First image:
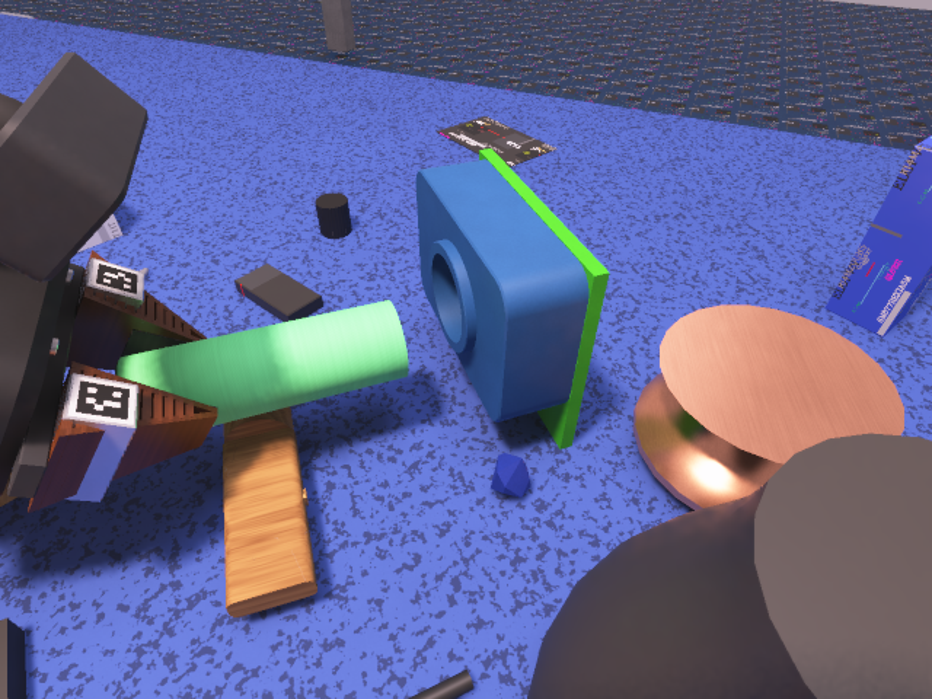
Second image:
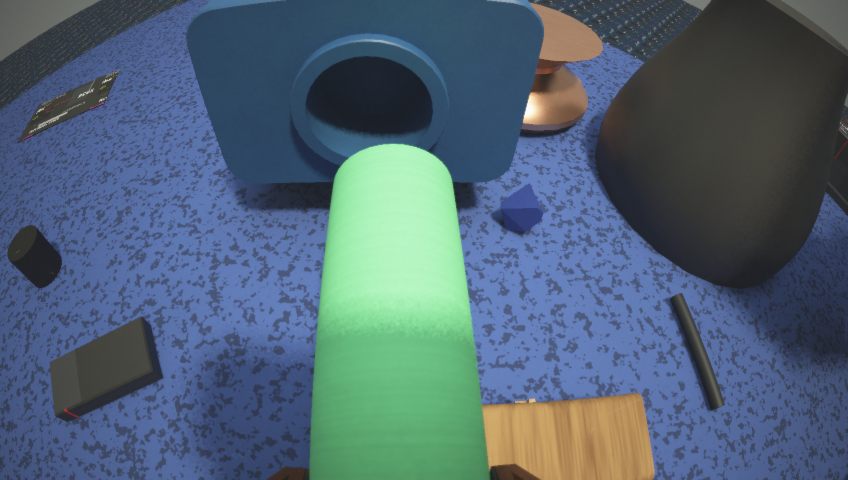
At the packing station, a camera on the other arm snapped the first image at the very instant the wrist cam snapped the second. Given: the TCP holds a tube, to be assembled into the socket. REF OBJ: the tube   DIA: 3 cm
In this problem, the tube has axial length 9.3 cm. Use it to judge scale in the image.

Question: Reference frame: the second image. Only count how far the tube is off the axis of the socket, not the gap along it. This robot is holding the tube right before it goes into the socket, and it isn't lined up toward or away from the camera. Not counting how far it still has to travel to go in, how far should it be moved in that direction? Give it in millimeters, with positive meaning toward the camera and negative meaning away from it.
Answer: +7.8 mm
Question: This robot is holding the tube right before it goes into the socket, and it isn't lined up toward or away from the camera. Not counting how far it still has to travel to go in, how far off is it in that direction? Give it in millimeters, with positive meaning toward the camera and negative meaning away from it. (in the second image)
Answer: -7.8 mm
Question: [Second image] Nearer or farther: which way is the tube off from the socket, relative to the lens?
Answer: Farther
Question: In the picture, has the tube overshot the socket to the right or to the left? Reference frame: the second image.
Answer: It has overshot to the right.
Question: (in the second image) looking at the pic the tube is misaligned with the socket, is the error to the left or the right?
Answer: to the right
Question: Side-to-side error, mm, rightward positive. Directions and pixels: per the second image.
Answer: 7.6 mm
